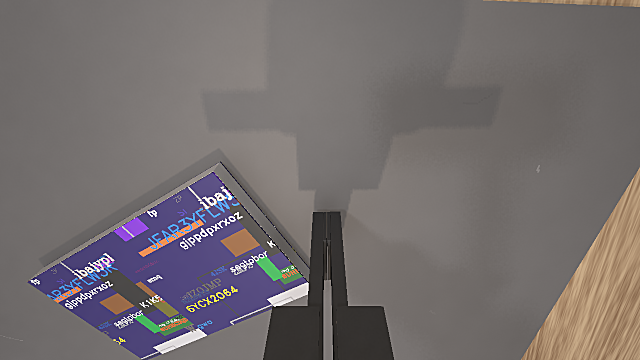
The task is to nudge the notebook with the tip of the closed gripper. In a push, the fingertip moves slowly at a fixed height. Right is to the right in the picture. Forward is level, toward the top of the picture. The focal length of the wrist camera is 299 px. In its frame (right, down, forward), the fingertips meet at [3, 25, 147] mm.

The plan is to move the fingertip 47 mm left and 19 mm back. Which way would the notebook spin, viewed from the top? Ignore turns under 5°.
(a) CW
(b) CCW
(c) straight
c

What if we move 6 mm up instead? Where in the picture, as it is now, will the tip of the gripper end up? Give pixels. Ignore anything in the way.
[326, 239]

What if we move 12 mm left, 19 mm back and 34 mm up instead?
[299, 318]

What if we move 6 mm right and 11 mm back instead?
[339, 248]
